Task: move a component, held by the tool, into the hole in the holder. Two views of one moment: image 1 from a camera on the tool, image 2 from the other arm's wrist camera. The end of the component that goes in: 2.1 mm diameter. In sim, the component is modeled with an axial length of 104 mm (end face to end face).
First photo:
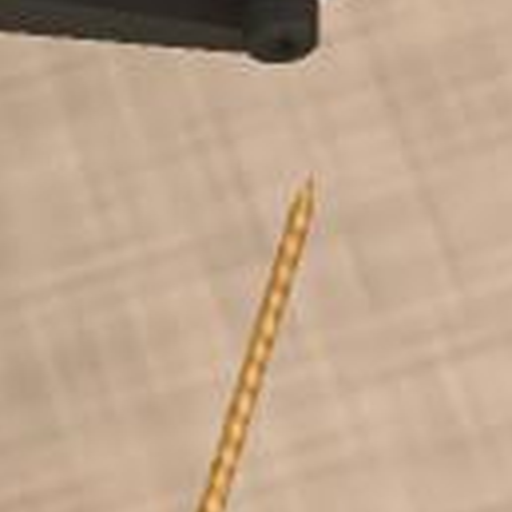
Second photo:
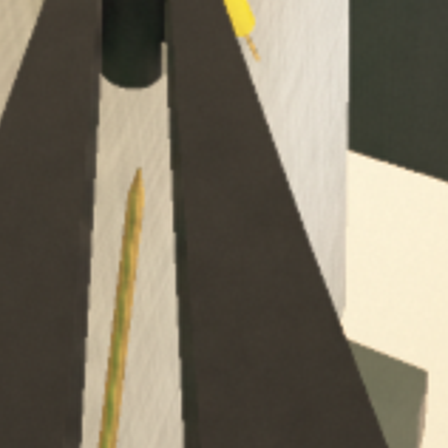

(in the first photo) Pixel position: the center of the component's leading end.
(312, 177)

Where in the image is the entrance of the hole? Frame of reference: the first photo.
(281, 46)

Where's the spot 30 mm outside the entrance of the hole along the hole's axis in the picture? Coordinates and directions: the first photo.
(286, 360)

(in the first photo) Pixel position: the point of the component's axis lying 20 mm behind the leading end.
(250, 380)

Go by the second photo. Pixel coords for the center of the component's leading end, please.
(139, 167)

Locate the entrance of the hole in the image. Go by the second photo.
(131, 74)

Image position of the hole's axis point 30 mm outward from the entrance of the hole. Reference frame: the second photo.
(124, 308)

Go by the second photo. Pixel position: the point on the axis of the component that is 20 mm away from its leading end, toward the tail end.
(118, 347)

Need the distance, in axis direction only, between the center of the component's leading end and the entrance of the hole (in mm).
13.0

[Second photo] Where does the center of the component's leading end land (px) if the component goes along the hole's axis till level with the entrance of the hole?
(142, 64)

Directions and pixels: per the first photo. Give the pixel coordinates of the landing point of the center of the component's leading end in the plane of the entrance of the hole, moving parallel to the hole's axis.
(309, 44)

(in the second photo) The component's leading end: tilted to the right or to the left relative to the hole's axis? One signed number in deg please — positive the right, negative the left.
+5

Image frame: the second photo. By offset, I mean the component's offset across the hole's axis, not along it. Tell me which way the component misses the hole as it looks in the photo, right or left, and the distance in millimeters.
Right, 1.3 millimeters

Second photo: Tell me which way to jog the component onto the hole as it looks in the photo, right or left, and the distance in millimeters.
Left, 1.3 millimeters

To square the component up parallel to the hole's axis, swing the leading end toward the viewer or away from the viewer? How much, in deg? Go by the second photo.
16° toward

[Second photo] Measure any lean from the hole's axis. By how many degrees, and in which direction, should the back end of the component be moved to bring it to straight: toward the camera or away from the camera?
16°, away from the camera

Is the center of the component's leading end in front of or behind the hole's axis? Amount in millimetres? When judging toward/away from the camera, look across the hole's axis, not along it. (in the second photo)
2.2 mm behind

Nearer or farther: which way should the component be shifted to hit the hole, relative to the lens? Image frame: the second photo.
Nearer
